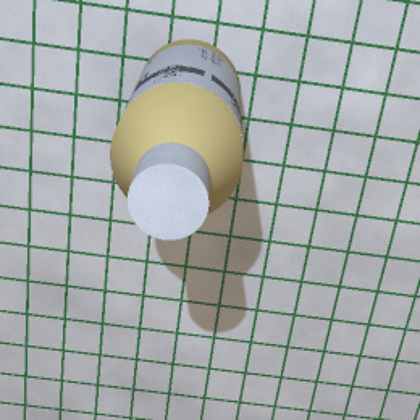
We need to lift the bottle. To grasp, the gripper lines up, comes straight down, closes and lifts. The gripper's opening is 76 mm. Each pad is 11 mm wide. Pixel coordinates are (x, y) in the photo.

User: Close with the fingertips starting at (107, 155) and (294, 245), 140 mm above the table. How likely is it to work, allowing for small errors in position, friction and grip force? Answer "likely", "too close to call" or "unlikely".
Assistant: likely
